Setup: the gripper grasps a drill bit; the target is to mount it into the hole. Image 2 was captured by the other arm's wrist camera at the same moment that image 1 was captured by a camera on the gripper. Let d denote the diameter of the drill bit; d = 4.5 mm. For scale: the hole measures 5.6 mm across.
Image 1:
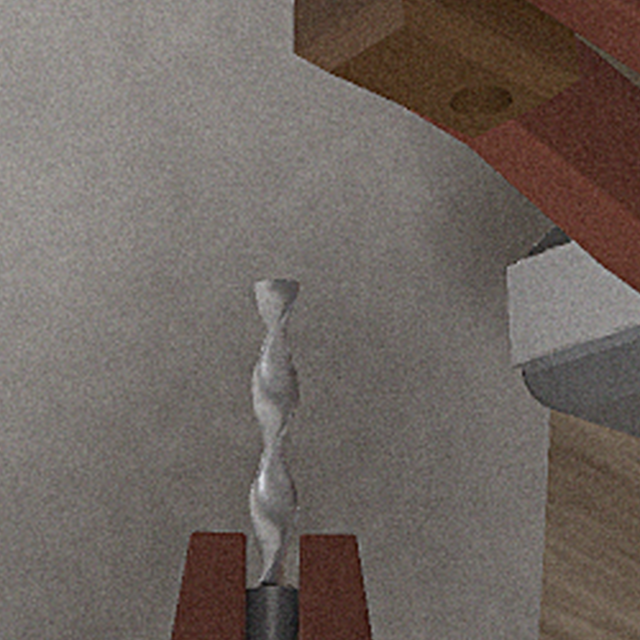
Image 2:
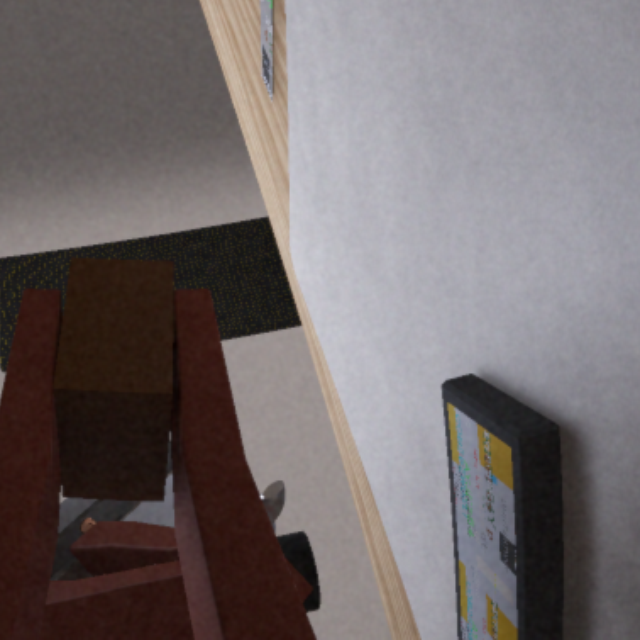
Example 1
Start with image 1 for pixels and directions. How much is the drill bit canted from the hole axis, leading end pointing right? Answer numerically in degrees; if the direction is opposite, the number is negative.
0
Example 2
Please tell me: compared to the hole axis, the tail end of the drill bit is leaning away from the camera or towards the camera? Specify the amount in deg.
0°
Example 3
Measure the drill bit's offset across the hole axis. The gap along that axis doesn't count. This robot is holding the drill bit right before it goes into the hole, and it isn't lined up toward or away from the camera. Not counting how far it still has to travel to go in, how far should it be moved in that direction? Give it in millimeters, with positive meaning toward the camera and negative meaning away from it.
+15.4 mm
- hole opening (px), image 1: [480, 101]
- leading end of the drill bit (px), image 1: [277, 283]
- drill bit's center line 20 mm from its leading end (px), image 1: [274, 484]
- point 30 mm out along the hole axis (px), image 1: [499, 425]
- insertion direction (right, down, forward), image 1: [0.01, -0.87, 0.49]
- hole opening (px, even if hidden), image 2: [112, 468]
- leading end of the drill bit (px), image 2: [273, 489]
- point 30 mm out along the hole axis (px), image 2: [112, 561]
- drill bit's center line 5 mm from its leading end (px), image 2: [269, 505]
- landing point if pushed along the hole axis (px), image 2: [283, 451]
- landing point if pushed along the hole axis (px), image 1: [279, 183]
